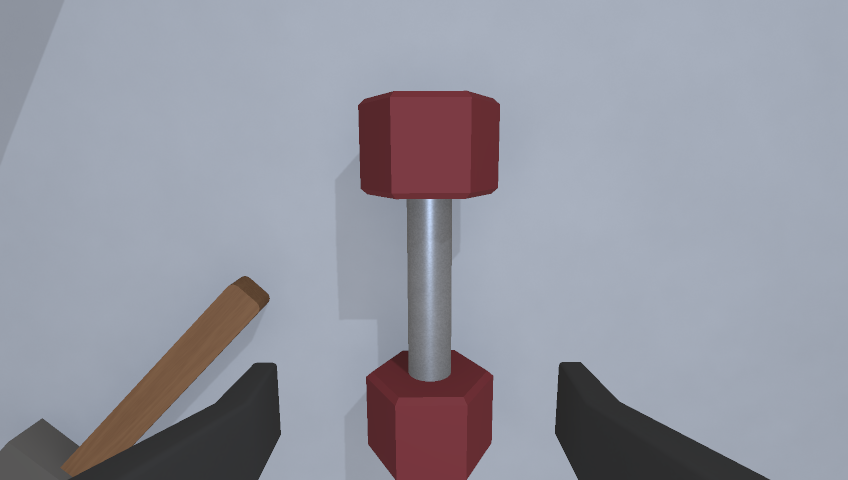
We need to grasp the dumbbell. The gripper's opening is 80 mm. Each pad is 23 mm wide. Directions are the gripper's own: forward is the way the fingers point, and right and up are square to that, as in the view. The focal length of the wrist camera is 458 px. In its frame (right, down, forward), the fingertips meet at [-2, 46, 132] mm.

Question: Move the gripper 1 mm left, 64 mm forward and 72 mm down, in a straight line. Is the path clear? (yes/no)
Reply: yes

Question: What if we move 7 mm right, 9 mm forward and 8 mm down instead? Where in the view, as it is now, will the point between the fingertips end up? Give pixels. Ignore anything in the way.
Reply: [442, 408]

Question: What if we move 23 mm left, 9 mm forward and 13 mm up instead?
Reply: [340, 343]

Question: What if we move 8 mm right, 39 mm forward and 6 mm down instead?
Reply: [440, 360]

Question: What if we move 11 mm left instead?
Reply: [380, 400]
